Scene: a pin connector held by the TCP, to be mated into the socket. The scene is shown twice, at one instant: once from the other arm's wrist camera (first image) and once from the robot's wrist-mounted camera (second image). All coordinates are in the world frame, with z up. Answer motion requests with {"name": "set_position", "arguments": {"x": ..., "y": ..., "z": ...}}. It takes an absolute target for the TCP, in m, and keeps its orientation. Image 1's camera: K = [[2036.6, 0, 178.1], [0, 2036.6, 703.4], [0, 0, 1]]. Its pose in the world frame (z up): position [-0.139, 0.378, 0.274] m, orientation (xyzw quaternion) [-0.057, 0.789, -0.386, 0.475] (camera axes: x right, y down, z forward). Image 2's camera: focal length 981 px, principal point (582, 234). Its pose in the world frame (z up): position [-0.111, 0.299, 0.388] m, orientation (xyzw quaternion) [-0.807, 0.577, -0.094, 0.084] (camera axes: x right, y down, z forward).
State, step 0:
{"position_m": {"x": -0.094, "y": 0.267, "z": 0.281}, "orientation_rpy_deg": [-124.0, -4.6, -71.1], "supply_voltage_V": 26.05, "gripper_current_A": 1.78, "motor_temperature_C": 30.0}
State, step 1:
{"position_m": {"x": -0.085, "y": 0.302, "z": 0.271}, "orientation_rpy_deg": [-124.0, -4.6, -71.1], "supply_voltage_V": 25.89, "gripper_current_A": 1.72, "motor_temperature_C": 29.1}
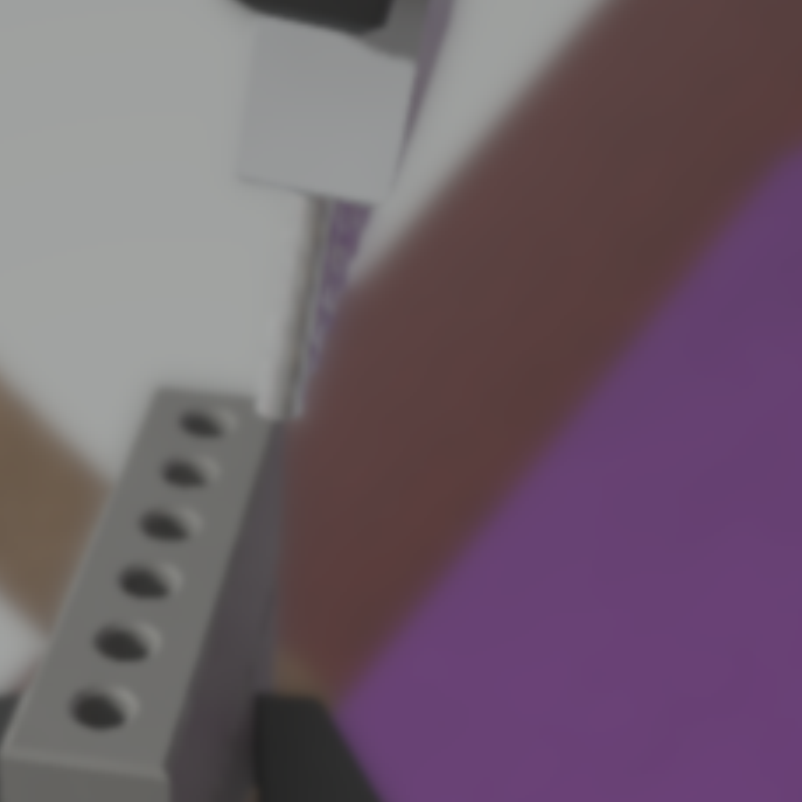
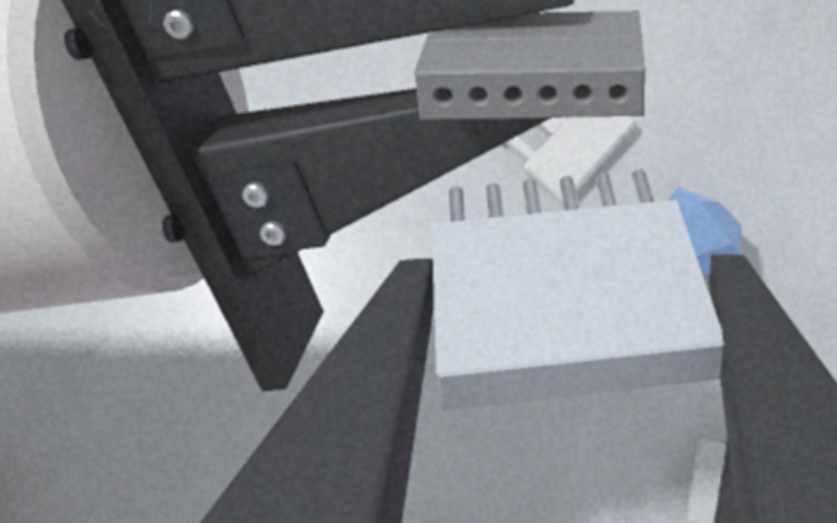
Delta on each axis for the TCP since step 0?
{"x": 0.009, "y": 0.035, "z": -0.010}
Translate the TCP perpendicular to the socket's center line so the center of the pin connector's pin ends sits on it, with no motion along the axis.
{"name": "set_position", "arguments": {"x": -0.081, "y": 0.307, "z": 0.276}}
